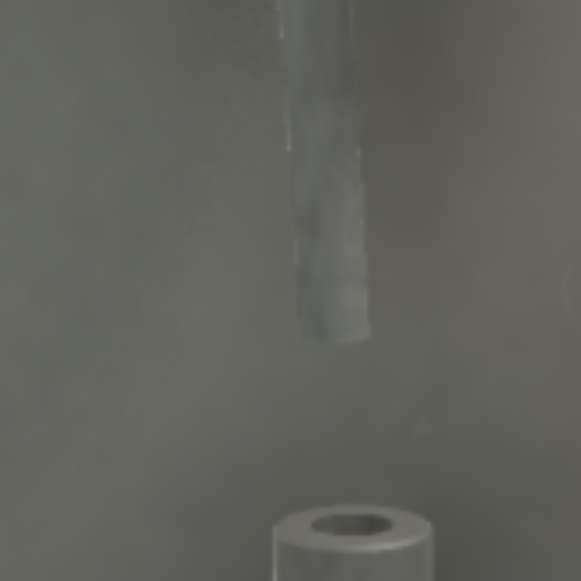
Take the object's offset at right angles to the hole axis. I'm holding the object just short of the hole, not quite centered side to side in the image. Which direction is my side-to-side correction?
Rightward.
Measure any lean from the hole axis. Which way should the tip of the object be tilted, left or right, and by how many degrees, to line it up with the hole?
Left, 3 degrees
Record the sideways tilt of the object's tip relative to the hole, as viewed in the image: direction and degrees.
Right, 3°
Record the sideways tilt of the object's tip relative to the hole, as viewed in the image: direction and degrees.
Right, 3°
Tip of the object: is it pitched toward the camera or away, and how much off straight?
Away, 7°
